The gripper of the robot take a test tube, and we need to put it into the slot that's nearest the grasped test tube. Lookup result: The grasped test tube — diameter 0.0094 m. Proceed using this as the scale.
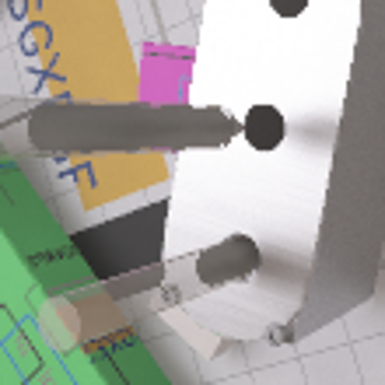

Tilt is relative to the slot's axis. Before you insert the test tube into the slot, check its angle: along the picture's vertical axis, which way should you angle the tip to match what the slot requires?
Up

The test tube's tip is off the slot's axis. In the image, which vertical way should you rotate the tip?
Up
